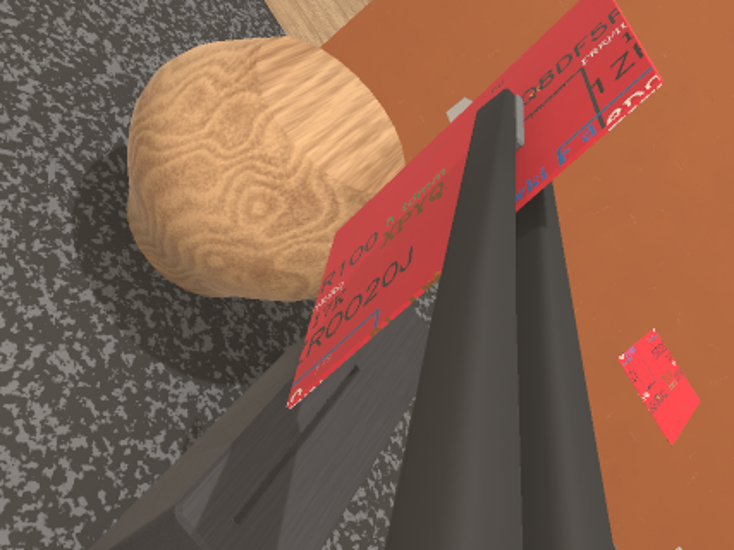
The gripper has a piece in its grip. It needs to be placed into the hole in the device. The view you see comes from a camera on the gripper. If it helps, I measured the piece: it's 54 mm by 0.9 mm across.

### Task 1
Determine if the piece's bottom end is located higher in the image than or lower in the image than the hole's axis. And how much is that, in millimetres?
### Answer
20.4 mm higher

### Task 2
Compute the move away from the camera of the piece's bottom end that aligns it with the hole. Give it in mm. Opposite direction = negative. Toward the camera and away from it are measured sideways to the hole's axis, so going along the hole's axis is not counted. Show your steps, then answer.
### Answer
Tip at x=315, y=307, hole at x=307, y=431
Gap along the axis ≈ 22.2 mm
Pushed straight in, it lands at x=246, y=359
Its miss has a component of 12.5 px toward the camera
Scale that way ≈ 3.43 px/mm
Offset = 12.5 / 3.43 = 3.6 mm
Answer: +3.6

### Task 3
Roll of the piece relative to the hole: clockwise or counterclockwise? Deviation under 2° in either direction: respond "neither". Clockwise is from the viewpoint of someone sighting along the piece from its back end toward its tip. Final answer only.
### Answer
Counterclockwise

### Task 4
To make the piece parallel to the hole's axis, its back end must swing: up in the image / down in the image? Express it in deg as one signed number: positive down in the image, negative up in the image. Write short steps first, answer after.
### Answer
Tip at x=315, y=307
50 mm back along its center line: x=484, y=153
If it were straight, that would be at x=496, y=173
The difference has a component of 24.2 px up in the image
At about 5.31 px/mm, that's 24.2 / 5.31 = 4.6 mm
Its back end leans asin(4.6 / 50) = 5° that way, so its tip points down in the image
Answer: +5

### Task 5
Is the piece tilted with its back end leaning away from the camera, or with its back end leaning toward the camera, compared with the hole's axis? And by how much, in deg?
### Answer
1° away

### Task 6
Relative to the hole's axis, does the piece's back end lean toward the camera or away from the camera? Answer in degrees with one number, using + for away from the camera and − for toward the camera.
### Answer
+1
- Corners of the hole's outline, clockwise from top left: x=355, y=366, x=359, y=370, x=242, y=520, x=237, y=515
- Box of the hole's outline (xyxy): [237, 366, 359, 520]
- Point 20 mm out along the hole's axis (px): x=371, y=389
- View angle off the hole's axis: 48°
